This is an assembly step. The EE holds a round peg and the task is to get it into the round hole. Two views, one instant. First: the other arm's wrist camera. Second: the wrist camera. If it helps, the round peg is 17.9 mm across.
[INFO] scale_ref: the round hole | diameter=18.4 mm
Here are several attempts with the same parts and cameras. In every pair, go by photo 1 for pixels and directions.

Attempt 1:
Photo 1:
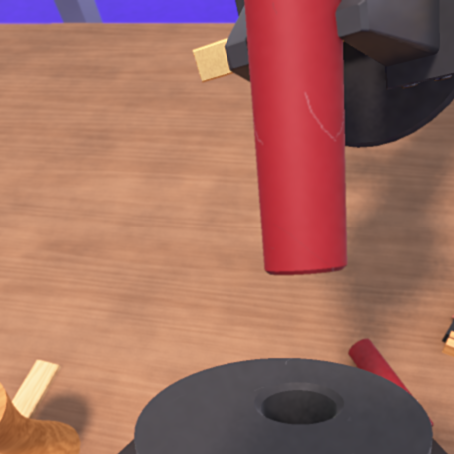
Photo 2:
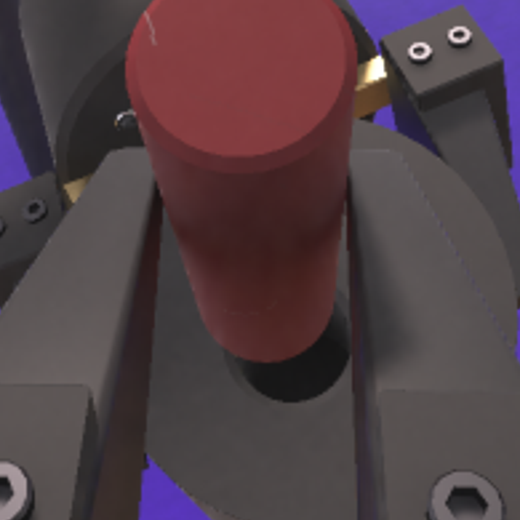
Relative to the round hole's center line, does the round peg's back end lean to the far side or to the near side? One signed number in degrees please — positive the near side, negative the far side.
-6
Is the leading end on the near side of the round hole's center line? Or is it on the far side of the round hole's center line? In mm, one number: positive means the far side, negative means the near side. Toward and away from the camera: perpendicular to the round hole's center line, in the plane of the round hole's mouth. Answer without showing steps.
2.5
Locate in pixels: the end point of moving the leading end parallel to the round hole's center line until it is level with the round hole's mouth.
[304, 396]

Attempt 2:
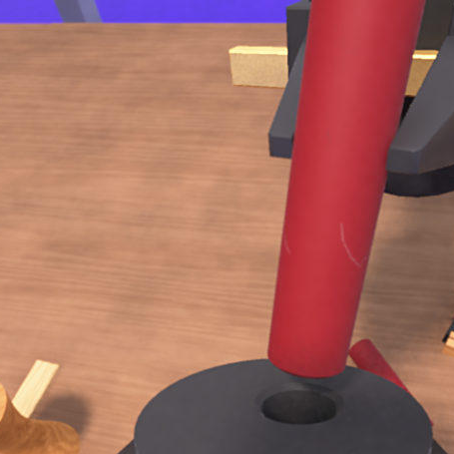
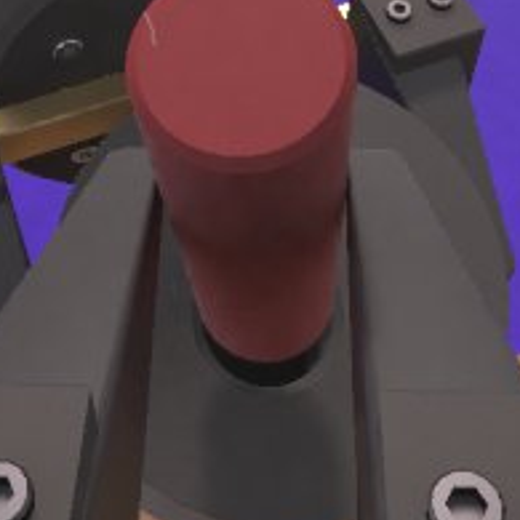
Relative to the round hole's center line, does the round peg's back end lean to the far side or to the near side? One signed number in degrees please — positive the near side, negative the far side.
3
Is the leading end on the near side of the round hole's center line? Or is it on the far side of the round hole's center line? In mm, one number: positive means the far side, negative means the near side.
-1.0
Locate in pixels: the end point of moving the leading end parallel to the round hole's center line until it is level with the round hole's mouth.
[305, 403]

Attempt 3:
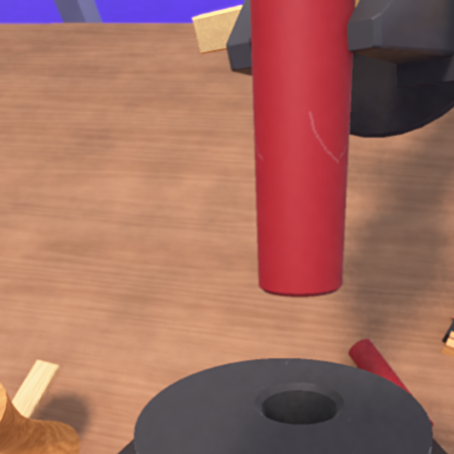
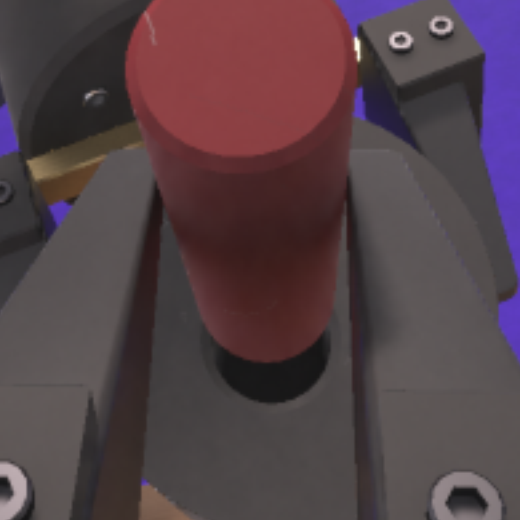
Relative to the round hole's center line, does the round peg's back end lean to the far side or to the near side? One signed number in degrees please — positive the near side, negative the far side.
0
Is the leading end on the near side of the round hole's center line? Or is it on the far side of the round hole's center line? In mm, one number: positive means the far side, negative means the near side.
0.0
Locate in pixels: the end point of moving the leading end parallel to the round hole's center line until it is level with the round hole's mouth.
[299, 401]

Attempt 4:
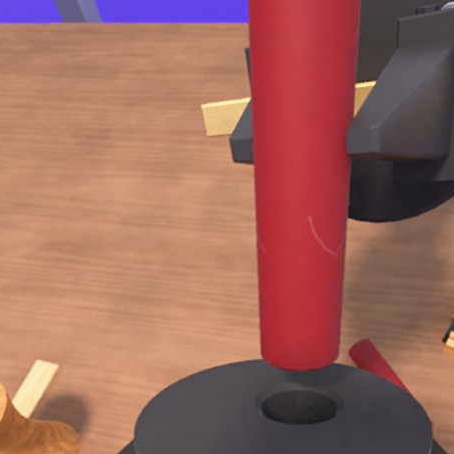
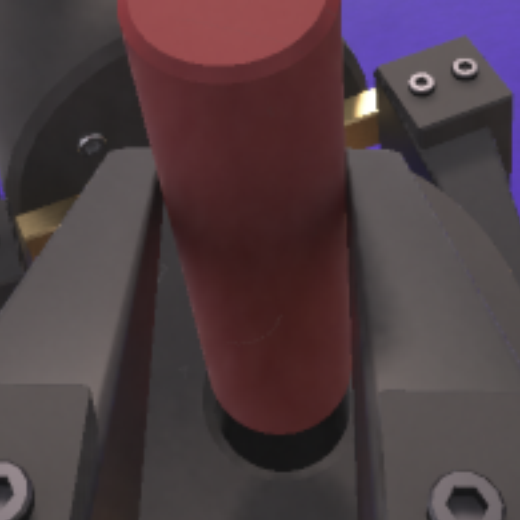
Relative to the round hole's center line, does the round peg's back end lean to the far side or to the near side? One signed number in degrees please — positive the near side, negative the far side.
5
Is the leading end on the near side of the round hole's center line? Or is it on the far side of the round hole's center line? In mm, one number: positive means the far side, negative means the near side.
-0.1
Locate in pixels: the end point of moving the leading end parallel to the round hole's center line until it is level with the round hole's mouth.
[299, 401]
